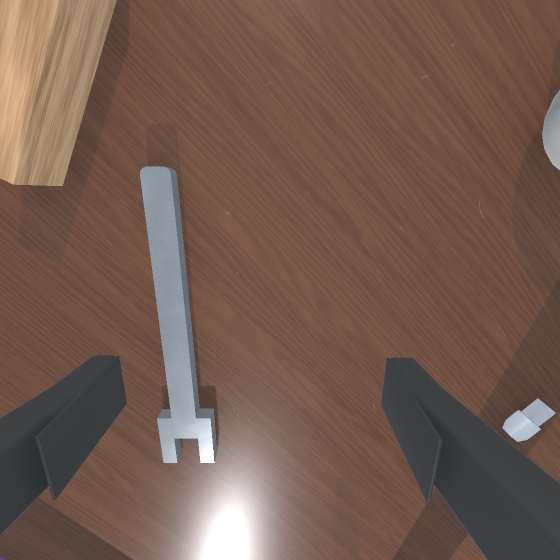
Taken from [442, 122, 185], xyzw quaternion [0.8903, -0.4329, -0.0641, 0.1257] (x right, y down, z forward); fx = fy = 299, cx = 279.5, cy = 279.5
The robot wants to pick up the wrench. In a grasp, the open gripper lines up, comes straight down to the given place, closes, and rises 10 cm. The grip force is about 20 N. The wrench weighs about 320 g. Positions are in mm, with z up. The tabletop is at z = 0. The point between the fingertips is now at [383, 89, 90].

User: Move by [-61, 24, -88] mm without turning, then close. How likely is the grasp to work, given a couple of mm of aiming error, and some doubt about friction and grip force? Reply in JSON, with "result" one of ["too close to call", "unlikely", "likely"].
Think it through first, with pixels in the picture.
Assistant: Open fingertips: [113, 344] and [253, 345]
Their height above the table: 2 mm
Way in: clear.
The fingers overlap it by 8 mm from their tips.
Width at the pads: 16 mm
Once gripped, the pads press on it head-on.
Weight: about 320 g
Center of mass: [178, 346], 0 mm horizontally from the middle of where it's gripped
The pads can hold that.
Answer: {"result": "likely"}

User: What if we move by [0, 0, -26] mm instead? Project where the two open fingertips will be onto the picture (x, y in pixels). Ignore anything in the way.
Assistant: [153, 345] and [364, 346]

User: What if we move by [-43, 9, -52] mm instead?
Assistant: [117, 367] and [287, 368]

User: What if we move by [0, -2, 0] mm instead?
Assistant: [127, 382] and [387, 384]

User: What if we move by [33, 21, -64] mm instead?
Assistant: [180, 246] and [358, 247]
